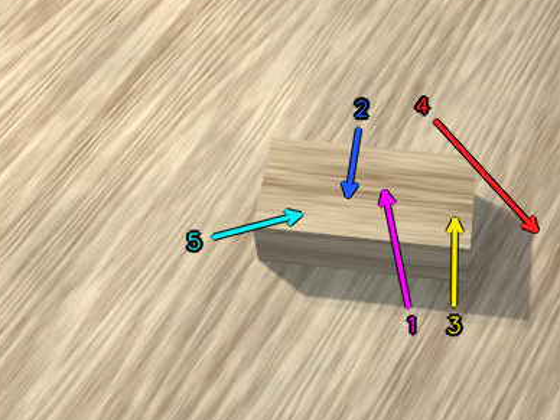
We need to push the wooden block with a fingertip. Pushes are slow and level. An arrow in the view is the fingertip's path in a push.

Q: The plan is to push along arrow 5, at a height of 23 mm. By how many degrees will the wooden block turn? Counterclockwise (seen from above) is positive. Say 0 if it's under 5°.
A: 0
